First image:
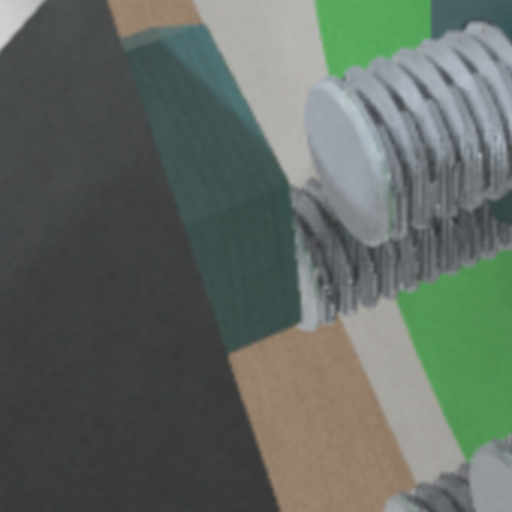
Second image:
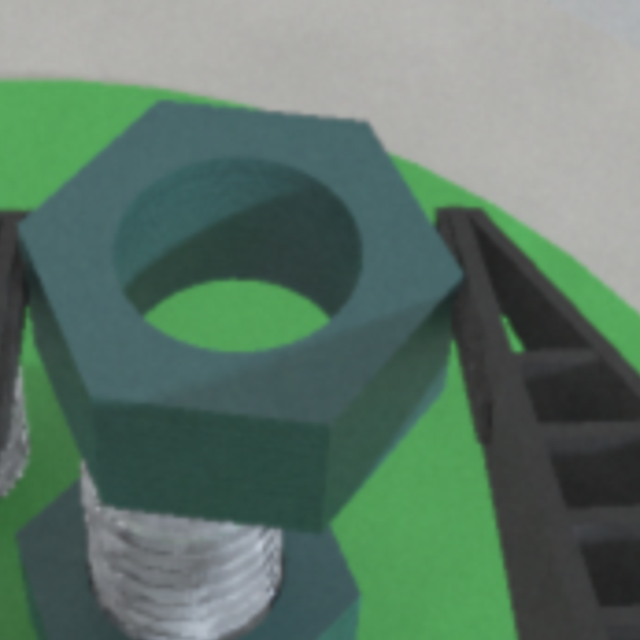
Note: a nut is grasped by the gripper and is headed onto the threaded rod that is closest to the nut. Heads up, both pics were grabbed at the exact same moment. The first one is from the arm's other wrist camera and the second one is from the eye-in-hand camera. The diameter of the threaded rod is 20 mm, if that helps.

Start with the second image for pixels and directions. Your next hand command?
Tilt the nut's back end 2° away from the camera, pivoting on its leading end. Shift the nut 0.5 cm left. Then guide it straight on.
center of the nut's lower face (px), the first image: (225, 168)
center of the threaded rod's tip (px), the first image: (341, 166)
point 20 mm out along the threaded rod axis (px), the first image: (174, 229)
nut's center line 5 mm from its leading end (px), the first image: (183, 185)
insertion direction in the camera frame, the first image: [0.92, -0.31, 0.24]
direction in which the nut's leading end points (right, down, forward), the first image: [0.91, -0.33, 0.27]
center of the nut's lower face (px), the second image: (237, 370)
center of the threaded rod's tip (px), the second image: (182, 452)
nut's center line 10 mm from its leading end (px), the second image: (237, 302)
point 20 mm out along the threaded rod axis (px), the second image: (178, 319)
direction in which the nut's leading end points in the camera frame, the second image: [-0.02, 0.70, 0.71]
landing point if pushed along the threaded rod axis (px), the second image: (236, 454)
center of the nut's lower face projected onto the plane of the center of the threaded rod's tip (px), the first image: (336, 127)
